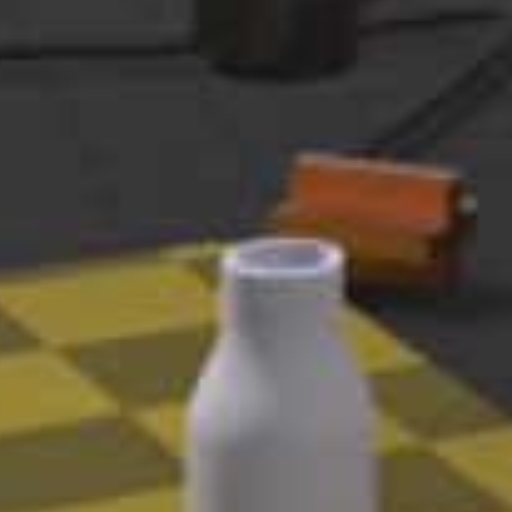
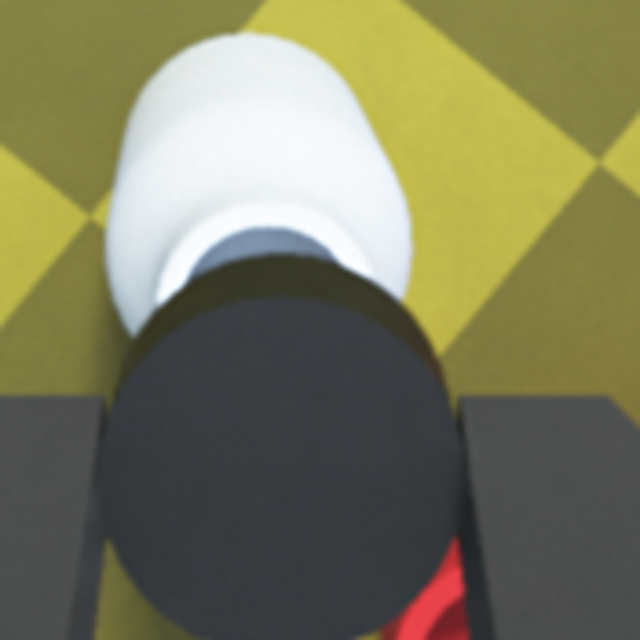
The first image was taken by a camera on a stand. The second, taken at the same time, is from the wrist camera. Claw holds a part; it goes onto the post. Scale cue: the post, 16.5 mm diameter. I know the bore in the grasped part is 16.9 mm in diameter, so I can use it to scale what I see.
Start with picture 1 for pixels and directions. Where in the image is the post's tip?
(283, 256)
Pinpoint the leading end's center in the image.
(284, 61)
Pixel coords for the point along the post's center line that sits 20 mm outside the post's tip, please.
(284, 118)
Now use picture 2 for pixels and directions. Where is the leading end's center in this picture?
(281, 417)
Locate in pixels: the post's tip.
(267, 314)
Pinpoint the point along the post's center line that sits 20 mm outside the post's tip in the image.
(277, 385)
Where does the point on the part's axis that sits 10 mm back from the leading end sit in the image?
(281, 466)
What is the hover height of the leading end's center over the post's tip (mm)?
28.2 mm
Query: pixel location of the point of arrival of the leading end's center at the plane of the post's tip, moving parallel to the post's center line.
(267, 312)
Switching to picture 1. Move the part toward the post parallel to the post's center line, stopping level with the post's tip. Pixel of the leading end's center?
(282, 256)
